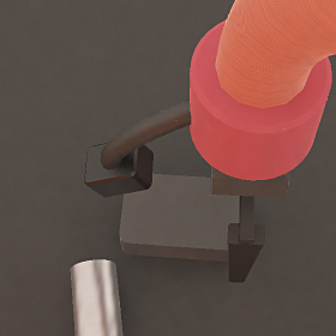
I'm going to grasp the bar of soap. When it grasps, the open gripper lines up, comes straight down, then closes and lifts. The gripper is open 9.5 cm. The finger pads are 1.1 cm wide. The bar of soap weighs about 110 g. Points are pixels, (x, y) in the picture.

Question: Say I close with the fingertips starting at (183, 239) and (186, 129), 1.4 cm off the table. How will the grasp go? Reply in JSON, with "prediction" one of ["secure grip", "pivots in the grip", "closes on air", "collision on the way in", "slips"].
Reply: {"prediction": "collision on the way in"}
